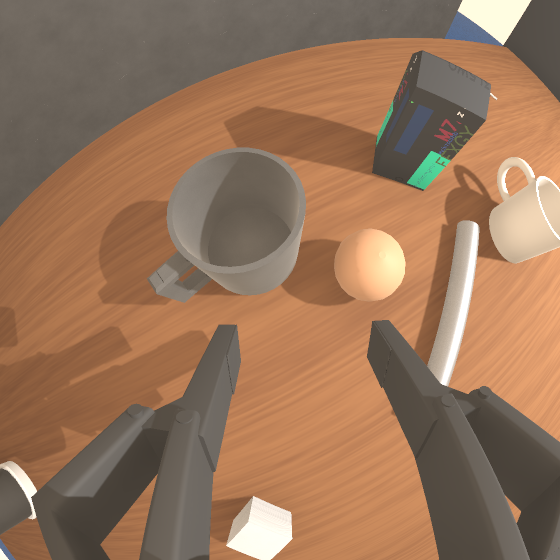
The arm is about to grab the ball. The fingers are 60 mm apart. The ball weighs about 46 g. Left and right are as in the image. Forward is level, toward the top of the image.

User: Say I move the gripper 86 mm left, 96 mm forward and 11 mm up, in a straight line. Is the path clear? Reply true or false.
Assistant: true
